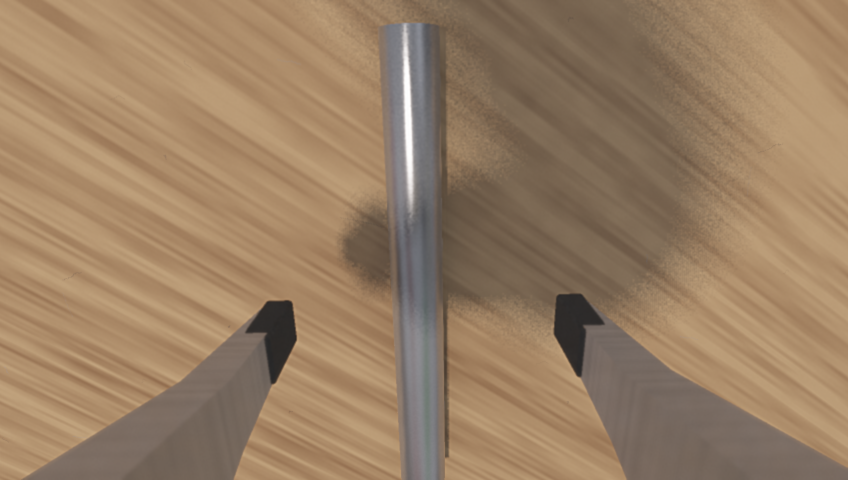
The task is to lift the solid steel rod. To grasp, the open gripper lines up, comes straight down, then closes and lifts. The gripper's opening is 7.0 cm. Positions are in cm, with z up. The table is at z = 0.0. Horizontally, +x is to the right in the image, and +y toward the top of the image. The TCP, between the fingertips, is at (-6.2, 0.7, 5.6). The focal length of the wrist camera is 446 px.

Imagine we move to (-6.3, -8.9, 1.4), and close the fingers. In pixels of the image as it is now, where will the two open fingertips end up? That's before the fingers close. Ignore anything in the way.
(338, 473) and (502, 469)

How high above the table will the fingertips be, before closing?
1.4 cm

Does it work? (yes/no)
no
